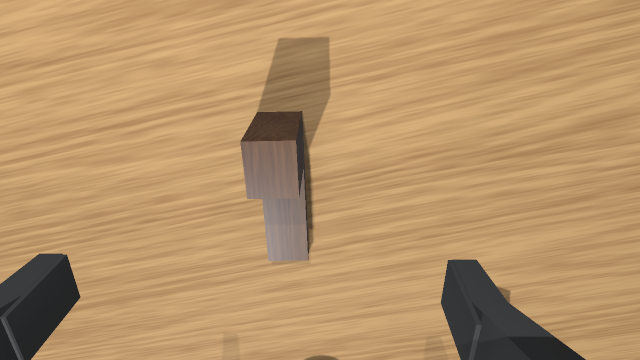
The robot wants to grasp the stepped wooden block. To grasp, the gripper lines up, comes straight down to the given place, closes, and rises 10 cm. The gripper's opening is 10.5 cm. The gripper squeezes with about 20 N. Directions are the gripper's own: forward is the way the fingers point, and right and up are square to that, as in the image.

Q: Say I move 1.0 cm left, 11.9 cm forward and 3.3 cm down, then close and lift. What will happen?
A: It's held firmly, and lifts cleanly.
